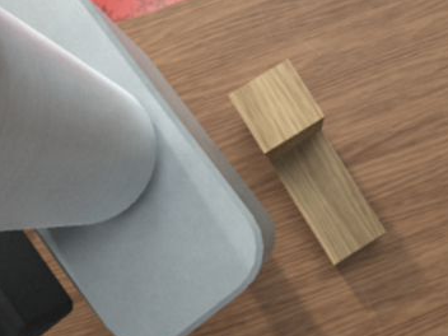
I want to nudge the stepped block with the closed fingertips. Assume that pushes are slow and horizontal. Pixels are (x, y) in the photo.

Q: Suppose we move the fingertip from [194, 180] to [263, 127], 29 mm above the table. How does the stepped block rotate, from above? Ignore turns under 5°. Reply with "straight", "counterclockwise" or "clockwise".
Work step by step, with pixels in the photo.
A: In the photo, it goes mostly right.
The center of mass is at [298, 148].
The push's line passes above the center of mass.
Pushing right, above the center of mass, turns it clockwise.
Answer: clockwise
